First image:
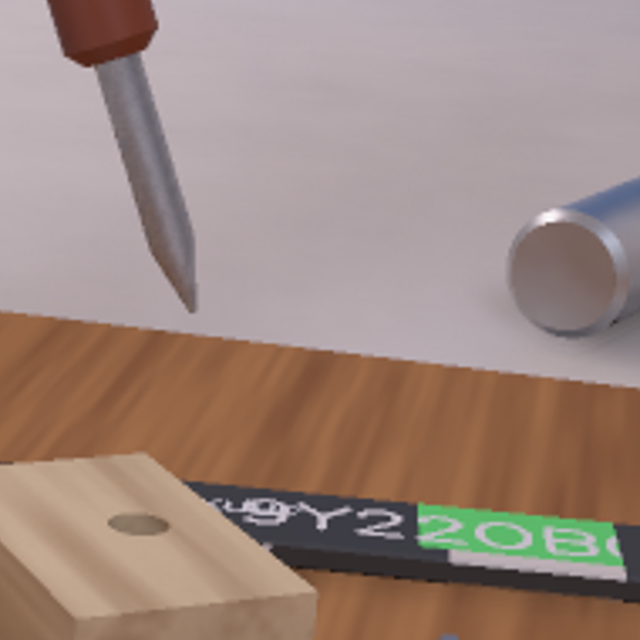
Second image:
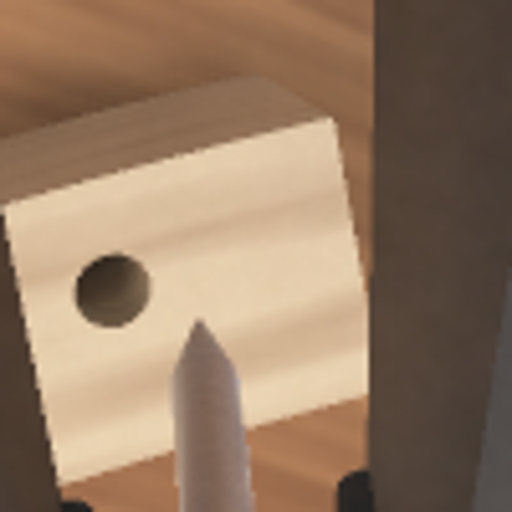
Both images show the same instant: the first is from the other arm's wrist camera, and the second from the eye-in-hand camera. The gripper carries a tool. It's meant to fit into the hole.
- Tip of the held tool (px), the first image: (193,312)
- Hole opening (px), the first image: (138,524)
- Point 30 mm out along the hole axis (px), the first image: (154,283)
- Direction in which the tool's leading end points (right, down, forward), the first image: [0.29, 0.94, 0.15]
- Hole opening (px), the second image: (113,291)
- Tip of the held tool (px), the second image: (199,323)
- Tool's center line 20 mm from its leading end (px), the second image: (213,474)
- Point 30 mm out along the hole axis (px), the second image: (190,385)
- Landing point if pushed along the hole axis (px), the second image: (128,245)
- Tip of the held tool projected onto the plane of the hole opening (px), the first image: (177,528)
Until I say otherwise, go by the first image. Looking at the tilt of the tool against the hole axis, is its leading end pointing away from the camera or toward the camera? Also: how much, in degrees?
Toward, 6°
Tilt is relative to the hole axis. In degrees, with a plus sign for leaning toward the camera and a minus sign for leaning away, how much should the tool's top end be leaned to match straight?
+6°
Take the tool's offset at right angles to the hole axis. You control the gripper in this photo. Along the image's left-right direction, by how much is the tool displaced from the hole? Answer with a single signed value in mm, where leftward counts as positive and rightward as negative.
-5 mm
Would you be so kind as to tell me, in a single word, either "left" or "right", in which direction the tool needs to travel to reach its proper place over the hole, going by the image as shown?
left
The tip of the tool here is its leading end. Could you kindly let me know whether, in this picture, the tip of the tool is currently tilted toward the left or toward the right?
The tip is tilted toward the right.
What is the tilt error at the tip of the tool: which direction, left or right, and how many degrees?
Right, 21°
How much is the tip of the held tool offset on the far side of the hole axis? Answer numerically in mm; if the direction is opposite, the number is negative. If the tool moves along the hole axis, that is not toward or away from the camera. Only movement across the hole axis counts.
0
